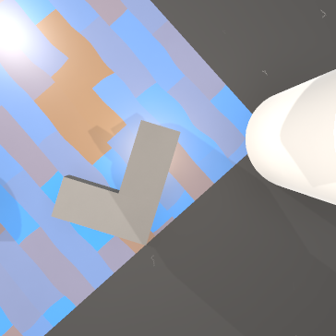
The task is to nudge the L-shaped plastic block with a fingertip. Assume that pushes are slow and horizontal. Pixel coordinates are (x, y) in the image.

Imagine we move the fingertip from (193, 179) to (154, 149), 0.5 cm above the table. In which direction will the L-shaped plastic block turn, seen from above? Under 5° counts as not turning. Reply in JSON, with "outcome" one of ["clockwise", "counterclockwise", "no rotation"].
{"outcome": "counterclockwise"}
